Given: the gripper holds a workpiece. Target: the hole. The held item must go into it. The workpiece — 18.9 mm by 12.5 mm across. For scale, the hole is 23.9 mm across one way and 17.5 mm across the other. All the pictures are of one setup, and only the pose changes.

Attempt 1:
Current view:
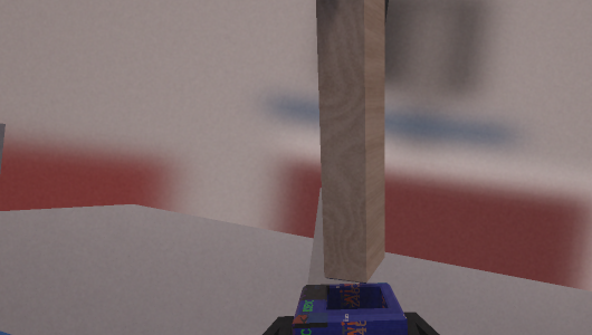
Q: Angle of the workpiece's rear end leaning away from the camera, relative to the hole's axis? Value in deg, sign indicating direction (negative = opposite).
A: -10
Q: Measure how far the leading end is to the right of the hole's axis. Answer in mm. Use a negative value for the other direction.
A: 0
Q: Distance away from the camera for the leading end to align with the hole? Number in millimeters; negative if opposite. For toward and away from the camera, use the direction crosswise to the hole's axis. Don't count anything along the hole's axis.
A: 4
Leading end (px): (356, 268)

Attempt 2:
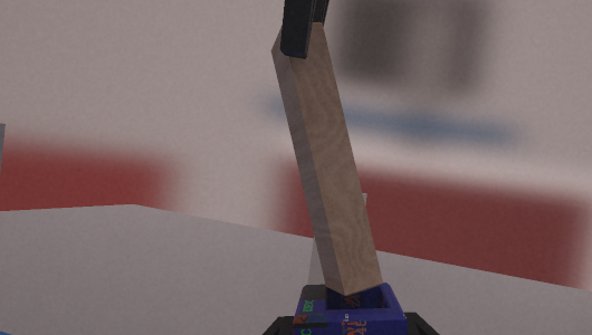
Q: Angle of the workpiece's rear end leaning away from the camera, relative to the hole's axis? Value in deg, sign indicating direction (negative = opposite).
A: 2
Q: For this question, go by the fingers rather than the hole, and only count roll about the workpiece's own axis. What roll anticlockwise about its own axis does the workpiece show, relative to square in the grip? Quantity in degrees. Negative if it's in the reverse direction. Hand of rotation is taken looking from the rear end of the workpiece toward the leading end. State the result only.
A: 19
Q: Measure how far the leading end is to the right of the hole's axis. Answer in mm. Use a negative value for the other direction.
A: -1
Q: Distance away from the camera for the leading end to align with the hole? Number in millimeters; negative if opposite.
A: -3
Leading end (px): (353, 286)

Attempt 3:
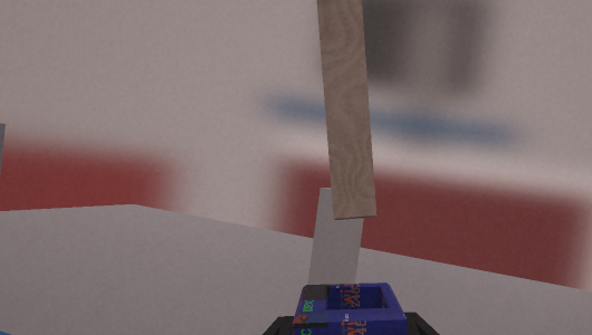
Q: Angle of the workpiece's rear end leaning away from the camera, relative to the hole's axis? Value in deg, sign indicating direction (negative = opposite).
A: -3
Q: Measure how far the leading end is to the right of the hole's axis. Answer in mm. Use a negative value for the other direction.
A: 0
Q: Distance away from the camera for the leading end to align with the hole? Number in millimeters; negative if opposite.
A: -2
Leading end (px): (354, 214)

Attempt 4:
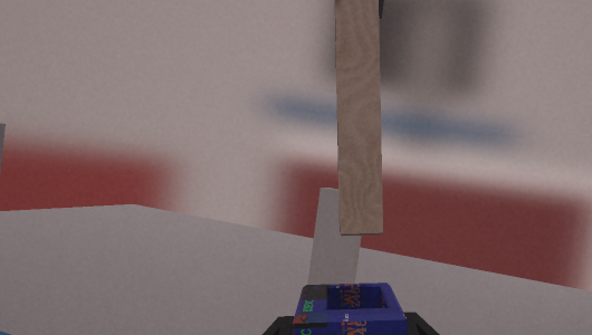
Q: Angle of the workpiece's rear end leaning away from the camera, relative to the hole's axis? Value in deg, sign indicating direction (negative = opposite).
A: 0
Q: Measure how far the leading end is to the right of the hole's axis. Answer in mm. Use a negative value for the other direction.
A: 2
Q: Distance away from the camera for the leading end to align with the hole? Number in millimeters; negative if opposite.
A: -1
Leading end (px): (359, 231)

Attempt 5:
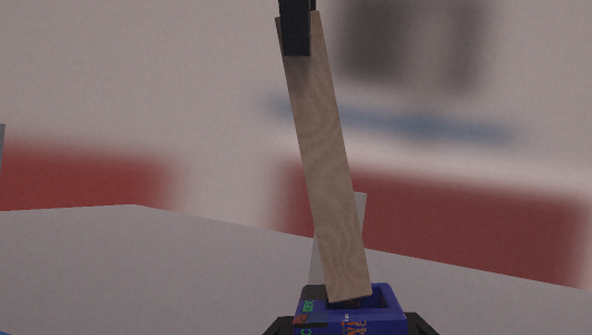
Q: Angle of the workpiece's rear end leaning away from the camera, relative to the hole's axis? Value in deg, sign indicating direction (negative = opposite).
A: 0
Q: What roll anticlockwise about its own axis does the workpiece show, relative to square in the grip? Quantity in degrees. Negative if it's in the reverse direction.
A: 3
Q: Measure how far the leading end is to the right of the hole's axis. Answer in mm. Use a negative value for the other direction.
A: -2
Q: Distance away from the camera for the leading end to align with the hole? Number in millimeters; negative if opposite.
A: 2
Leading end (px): (350, 291)

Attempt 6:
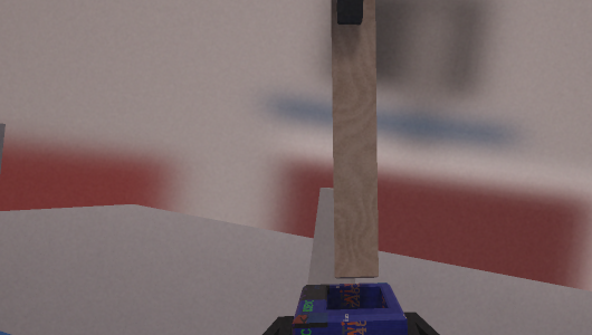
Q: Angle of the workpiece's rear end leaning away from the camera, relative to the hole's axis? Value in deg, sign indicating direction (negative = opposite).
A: 0
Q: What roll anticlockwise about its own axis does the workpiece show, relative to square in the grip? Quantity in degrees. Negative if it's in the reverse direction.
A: 0
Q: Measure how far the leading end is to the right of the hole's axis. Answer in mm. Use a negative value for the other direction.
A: 0
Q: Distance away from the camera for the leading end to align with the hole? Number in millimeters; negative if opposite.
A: 0
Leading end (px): (355, 271)

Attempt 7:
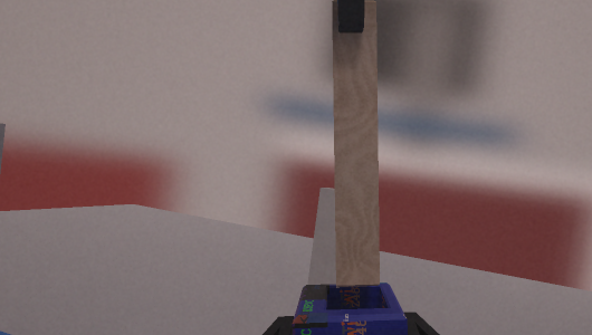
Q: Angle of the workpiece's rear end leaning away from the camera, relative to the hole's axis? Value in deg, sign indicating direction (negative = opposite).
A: 0
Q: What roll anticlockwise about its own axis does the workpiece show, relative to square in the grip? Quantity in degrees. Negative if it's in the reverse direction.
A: 0
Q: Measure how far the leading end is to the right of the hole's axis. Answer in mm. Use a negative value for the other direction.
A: 0
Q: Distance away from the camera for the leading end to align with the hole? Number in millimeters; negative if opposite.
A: 0
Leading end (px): (356, 278)

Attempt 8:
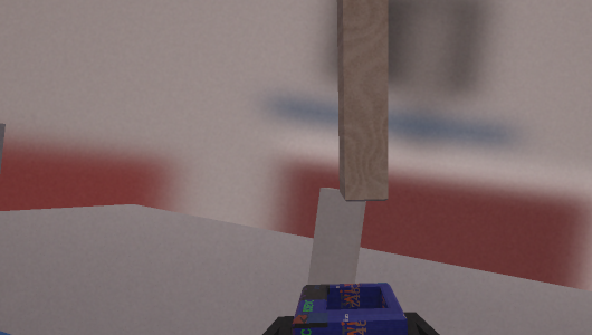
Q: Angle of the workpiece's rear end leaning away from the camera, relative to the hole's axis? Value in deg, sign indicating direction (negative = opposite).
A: -5
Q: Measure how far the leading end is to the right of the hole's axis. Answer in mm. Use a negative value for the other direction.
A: 2
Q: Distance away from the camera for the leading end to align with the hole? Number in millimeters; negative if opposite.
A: -1
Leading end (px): (362, 196)
